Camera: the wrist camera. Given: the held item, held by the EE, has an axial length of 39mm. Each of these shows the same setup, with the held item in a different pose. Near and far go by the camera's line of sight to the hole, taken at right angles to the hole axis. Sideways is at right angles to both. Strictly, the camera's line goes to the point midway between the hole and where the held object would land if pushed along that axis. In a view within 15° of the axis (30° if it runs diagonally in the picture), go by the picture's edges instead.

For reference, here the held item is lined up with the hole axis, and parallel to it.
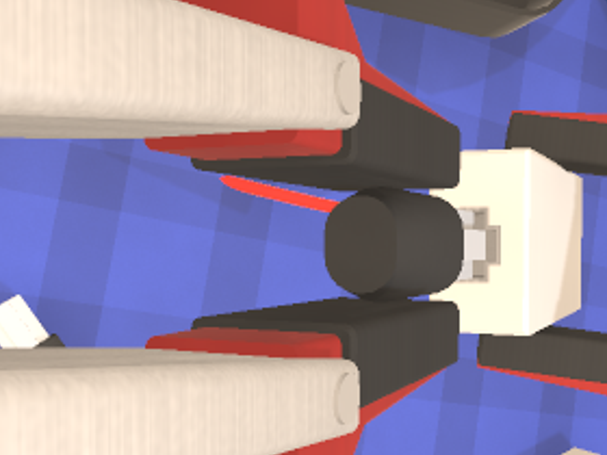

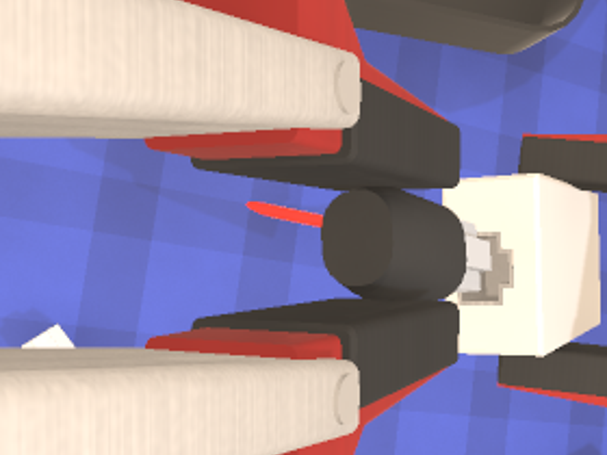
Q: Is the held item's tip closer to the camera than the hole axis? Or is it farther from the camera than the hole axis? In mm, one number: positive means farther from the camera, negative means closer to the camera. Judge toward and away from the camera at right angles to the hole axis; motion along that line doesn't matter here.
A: -0.3
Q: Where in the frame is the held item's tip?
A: x=461, y=259
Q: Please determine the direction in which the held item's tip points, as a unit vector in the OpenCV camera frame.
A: [0.41, 0.06, 0.91]

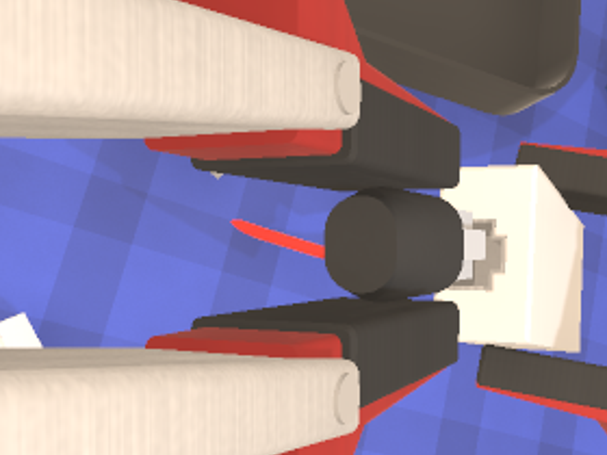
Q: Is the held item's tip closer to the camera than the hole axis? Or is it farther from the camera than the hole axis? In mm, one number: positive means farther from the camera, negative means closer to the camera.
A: -0.2
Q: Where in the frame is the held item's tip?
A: x=455, y=244
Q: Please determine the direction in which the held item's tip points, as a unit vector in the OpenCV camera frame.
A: [0.37, -0.03, 0.93]

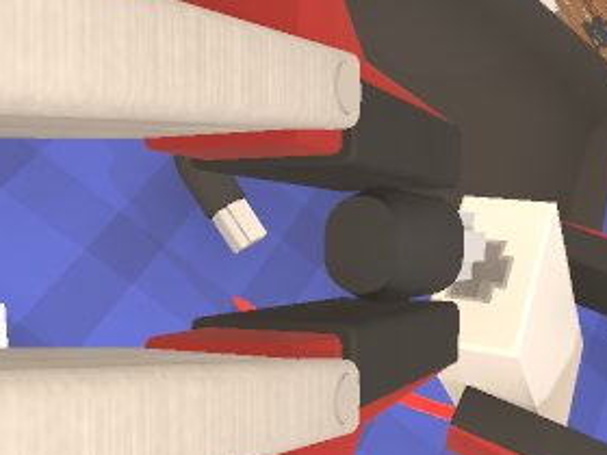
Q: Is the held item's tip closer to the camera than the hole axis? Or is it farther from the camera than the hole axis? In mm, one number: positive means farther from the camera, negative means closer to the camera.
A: -1.3
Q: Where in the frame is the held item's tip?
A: x=455, y=245
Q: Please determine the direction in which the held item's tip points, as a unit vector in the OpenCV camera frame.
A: [0.37, -0.03, 0.93]

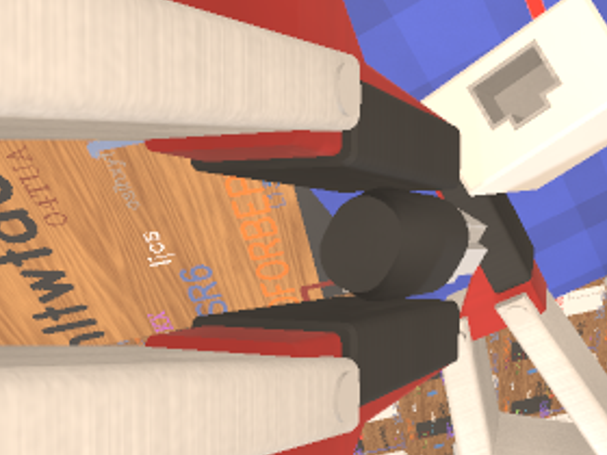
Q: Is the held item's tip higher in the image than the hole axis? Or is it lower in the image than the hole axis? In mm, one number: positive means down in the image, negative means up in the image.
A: 27.2
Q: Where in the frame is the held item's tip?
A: x=455, y=245
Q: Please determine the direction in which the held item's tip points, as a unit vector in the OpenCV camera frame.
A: [0.37, -0.03, 0.93]

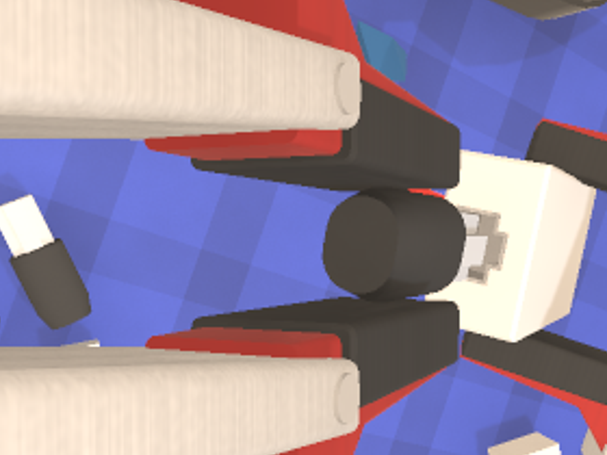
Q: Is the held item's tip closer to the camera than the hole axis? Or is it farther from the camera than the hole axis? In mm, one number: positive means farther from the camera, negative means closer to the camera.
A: -0.3
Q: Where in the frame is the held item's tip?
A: x=455, y=244
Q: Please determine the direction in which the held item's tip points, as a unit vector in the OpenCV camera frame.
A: [0.37, -0.03, 0.93]
